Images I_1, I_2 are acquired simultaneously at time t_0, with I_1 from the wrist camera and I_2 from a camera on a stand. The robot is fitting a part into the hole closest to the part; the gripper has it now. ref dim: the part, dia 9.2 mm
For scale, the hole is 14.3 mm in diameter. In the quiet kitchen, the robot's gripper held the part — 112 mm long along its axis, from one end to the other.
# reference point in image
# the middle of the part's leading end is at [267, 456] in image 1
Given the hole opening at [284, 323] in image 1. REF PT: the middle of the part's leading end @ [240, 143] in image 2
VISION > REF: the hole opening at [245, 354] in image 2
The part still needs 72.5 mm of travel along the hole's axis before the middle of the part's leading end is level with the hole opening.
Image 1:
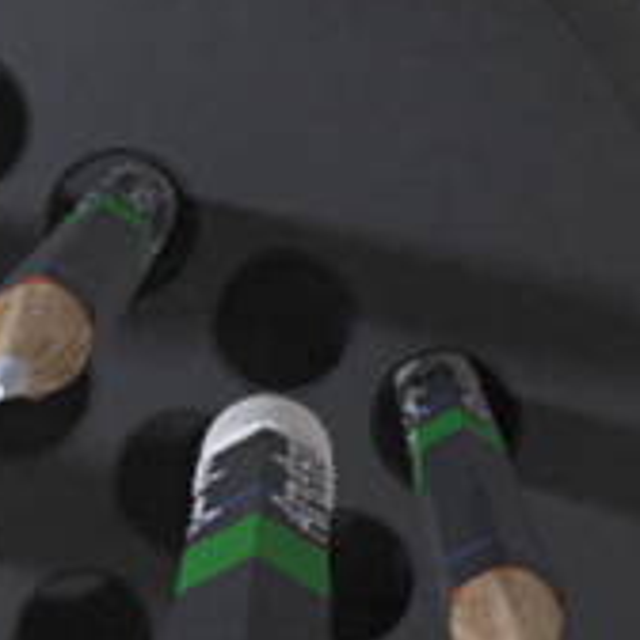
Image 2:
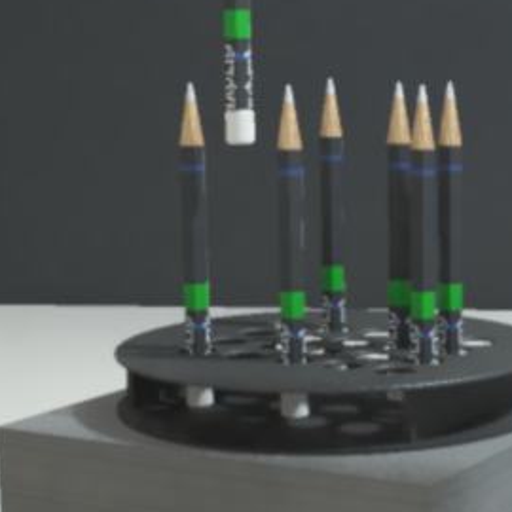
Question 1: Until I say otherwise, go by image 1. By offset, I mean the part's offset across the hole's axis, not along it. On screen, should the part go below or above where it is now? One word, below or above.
below
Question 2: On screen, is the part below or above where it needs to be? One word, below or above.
above
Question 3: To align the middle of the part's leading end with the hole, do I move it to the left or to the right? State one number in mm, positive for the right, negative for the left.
0.3
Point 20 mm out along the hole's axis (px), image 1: [281, 357]
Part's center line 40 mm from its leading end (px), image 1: [253, 619]
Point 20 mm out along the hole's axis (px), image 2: [243, 297]
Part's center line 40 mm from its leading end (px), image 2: [237, 22]
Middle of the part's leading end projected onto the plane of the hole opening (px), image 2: [245, 355]
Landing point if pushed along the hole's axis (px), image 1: [281, 304]
